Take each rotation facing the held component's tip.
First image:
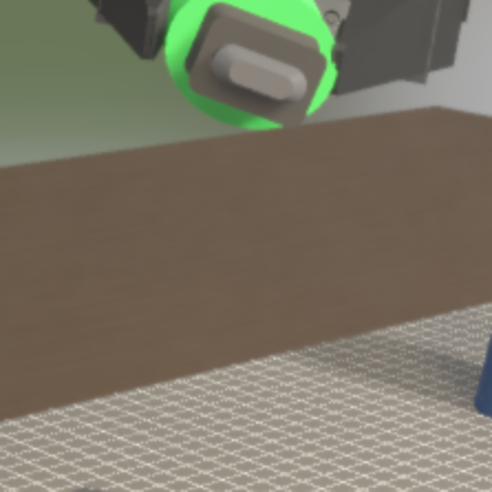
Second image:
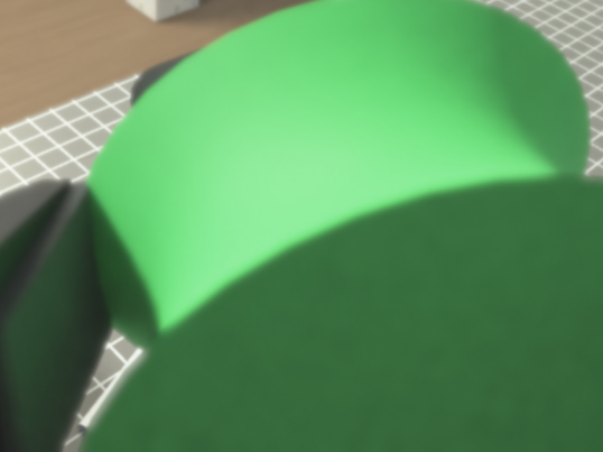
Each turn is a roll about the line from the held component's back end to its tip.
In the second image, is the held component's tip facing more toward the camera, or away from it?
Away
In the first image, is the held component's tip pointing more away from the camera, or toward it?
Toward
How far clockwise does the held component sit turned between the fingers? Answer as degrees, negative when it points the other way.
14
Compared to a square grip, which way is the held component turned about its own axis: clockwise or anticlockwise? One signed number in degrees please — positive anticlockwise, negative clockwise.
-14
